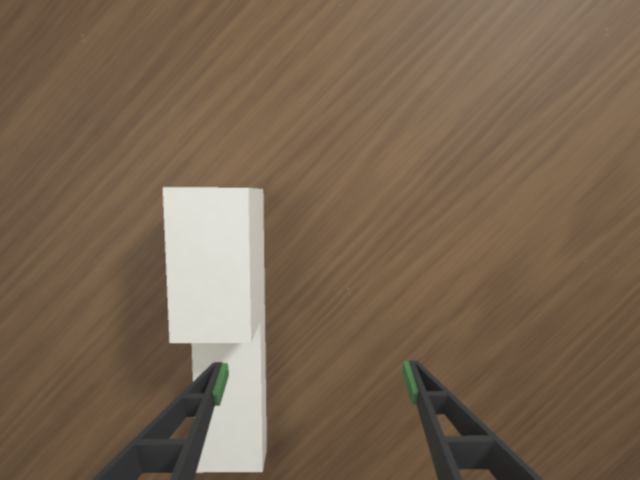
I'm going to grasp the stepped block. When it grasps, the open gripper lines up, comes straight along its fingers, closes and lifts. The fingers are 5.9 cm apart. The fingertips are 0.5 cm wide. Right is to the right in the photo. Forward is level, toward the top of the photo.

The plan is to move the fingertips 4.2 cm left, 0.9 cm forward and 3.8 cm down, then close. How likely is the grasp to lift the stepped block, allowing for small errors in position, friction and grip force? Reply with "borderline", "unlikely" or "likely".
likely

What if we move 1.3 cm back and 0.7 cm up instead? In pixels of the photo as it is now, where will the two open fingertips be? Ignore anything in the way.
[225, 415] and [405, 413]

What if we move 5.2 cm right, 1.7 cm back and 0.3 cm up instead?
[383, 421] and [556, 419]
